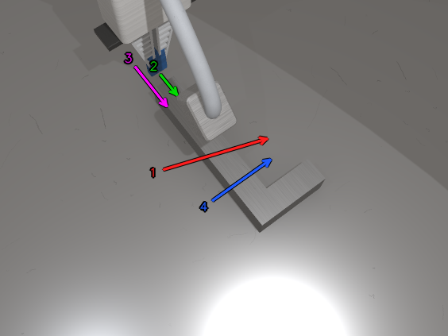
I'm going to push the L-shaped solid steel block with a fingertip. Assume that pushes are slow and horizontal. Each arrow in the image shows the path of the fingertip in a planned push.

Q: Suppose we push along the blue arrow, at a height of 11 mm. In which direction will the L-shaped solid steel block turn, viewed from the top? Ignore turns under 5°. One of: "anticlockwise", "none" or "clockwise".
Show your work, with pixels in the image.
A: The push goes from (212, 200) to (270, 159).
In the image, it goes mostly right.
The center of mass is at (232, 159).
The push's line passes below the center of mass.
Pushing right, below the center of mass, turns it counterclockwise.
Answer: anticlockwise
